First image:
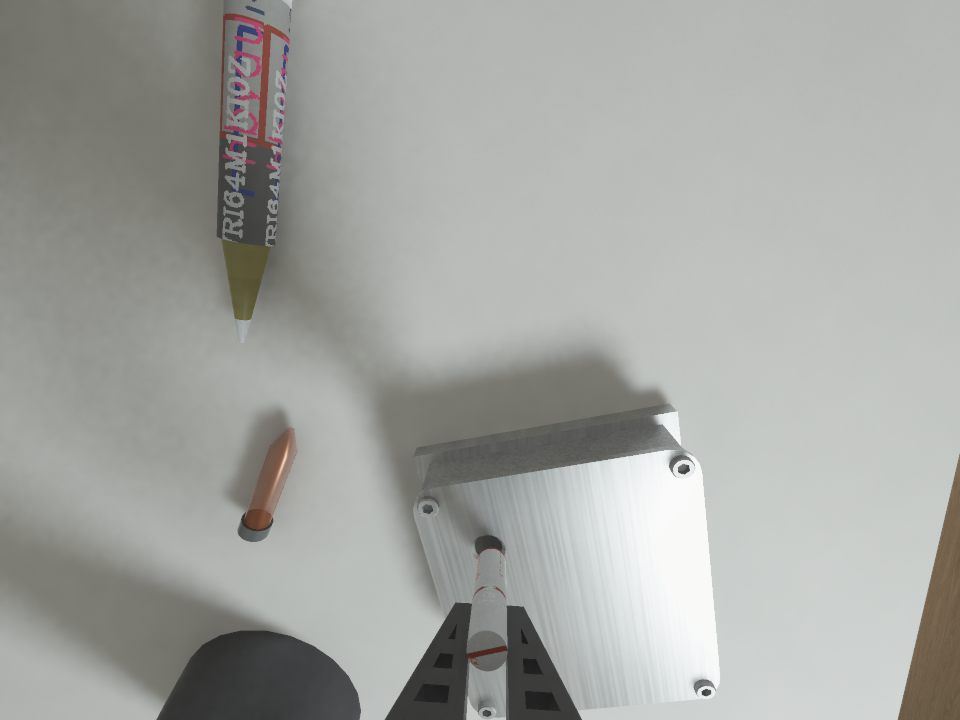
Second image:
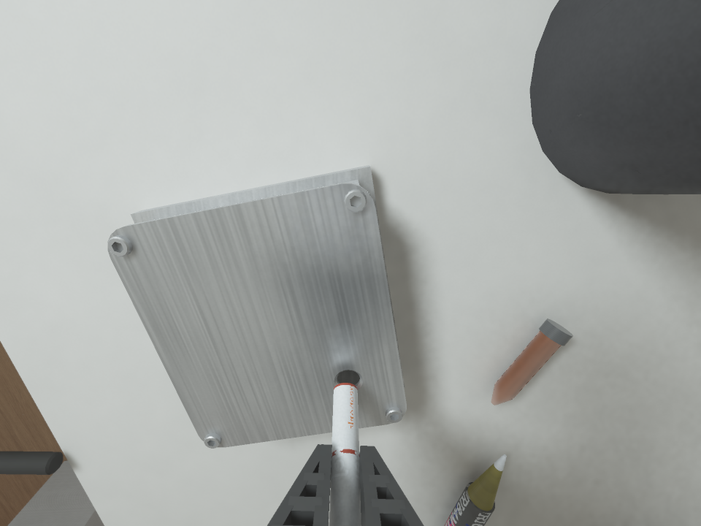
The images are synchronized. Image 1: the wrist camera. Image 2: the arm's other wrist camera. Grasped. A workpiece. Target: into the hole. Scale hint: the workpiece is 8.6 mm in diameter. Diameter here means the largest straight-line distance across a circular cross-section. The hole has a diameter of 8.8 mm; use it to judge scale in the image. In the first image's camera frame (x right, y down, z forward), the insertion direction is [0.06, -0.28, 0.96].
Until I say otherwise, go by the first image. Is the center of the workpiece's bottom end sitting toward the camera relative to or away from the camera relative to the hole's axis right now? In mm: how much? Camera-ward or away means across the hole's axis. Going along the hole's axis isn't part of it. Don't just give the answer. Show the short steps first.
The first image: tip at x=491, y=561, hole at x=488, y=549
The second image: tip at x=345, y=389, hole at x=348, y=381
Let g be the gap along the axis, d the offset away from the first image's camera, and s the offset to the right in the first image
s ≈ 1.1 mm
In the first image it looks 3.4 mm out along the axis: 0.65 g + 0.76 d = 3.4
In the second image it looks 2.7 mm out along the axis: 0.67 g - 0.74 d - 0.04 s = 2.7
Solving: g = 4.6 mm, d = 0.5 mm
Final answer: 0.5 mm away
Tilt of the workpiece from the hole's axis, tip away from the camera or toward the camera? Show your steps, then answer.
If it were straight, the workpiece would be seen about 42° from end-on
It's seen about 25° from end-on
Its rear end leans 42 - 25 = 17° toward the camera, so its tip points away from the camera
Final answer: away
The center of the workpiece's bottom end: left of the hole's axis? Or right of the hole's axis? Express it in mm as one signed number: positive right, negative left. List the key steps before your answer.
Tip at x=491, y=561, hole at x=488, y=549
Gap along the axis ≈ 4.6 mm
Pushed straight in, it lands at x=491, y=550
Its miss has a component of 3.6 px right
Scale that way ≈ 3.22 px/mm
Offset = 3.6 / 3.22 = 1.1 mm
Final answer: 1.1
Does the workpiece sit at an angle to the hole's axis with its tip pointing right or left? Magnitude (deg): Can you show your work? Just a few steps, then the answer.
Tip at x=491, y=561
30 mm back along its center line: x=488, y=623
If it were straight, that would be at x=488, y=656
The difference has a component of 1.6 px left
At about 4.32 px/mm, that's 1.6 / 4.32 = 0.4 mm
Its rear end leans asin(0.4 / 30) = 1° that way, so its tip points right
Final answer: 1° right
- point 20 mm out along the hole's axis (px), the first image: x=486, y=602
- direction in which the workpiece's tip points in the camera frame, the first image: [0.07, 0.00, 1.00]
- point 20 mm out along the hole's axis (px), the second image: x=349, y=427
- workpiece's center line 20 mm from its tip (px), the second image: x=345, y=449
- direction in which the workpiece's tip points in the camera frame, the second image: [0.00, -0.61, 0.79]
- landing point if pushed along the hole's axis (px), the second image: x=345, y=380
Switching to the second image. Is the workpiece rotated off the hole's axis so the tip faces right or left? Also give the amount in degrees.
0°
